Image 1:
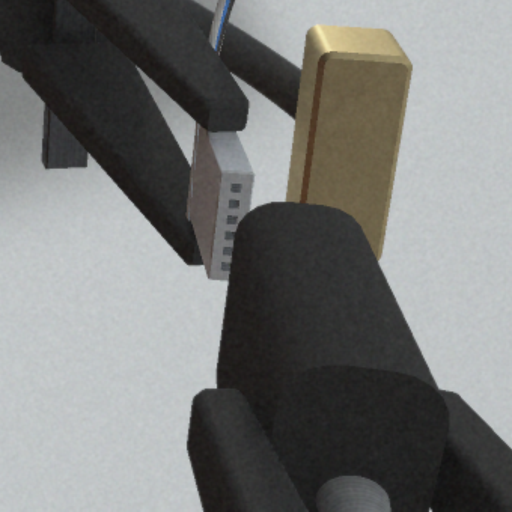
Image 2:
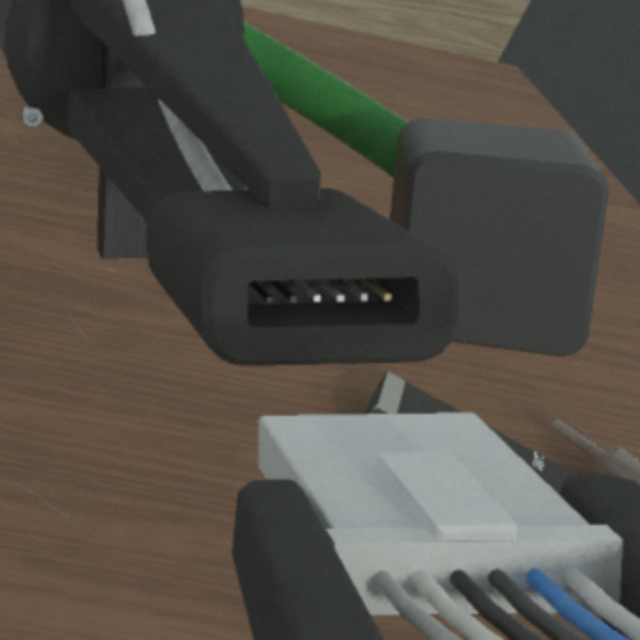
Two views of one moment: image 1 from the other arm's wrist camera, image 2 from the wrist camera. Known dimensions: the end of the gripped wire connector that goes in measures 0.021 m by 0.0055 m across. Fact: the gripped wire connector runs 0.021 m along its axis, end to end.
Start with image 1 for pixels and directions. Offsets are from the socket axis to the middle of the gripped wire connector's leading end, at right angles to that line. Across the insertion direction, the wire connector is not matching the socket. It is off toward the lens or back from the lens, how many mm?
Back from the lens, 8.9 mm.
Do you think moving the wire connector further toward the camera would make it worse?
No
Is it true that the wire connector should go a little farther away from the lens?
No
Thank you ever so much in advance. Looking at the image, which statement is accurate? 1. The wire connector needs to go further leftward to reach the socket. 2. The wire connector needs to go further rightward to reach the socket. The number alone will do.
2
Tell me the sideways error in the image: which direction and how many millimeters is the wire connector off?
Left, 5.1 mm
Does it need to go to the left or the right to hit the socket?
right
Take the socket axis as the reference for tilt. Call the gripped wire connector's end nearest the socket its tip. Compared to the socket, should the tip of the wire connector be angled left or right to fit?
Left.
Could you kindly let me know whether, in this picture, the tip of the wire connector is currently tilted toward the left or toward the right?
The tip is tilted toward the right.
